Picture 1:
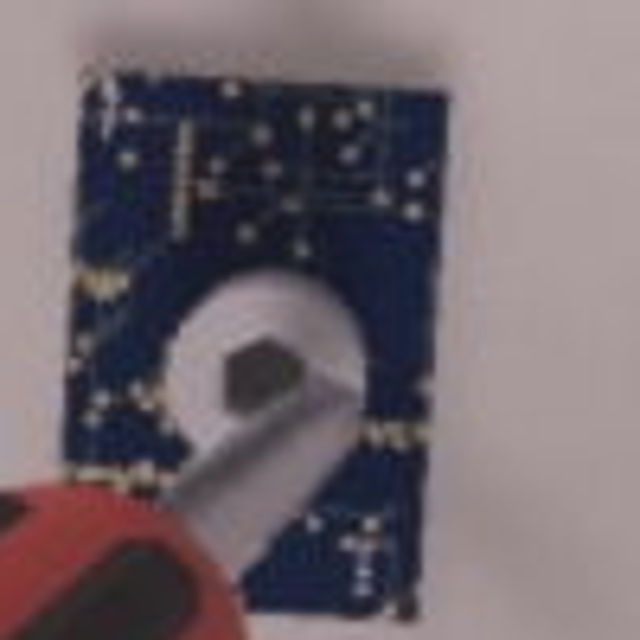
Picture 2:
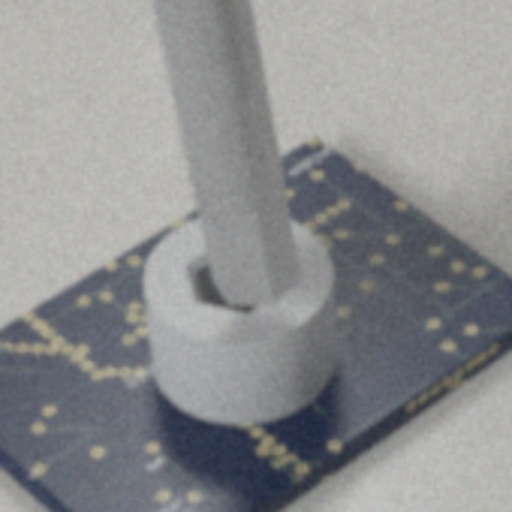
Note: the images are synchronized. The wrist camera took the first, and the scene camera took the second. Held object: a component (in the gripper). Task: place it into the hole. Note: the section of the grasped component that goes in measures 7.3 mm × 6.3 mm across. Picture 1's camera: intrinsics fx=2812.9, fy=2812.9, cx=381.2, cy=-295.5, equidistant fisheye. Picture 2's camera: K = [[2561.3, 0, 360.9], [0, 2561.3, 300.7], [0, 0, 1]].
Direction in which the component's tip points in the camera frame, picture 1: [0.16, 0.07, 0.99]
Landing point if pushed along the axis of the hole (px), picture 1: [323, 407]
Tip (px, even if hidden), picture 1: [321, 415]

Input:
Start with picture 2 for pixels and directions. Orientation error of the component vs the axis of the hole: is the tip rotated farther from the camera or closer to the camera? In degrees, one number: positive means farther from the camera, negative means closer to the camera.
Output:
-6

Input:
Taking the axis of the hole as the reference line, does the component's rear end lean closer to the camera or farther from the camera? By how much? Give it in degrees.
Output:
6° farther
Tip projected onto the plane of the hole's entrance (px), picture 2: [259, 315]
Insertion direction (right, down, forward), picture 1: [0.01, 0.08, 1.00]
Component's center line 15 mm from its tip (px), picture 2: [228, 134]
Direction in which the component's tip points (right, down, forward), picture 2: [0.13, 0.76, 0.63]
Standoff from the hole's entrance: 3.5 mm

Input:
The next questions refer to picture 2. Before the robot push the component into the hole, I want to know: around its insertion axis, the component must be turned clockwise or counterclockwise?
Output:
Clockwise

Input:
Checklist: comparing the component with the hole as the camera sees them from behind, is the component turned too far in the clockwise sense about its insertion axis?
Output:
No
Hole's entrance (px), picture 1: [265, 382]

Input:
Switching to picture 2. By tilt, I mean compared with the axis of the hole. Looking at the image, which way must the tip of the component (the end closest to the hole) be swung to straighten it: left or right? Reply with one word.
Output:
left

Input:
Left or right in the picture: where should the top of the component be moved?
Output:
Right
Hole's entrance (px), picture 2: [238, 275]
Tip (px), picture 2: [258, 284]
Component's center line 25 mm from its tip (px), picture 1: [258, 477]

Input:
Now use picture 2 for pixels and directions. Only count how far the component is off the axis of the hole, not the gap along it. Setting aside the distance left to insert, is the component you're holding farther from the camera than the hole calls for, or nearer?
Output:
Nearer

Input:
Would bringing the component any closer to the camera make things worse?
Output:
Yes
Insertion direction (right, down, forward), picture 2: [0.02, 0.71, 0.71]
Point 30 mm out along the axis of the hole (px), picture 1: [242, 449]
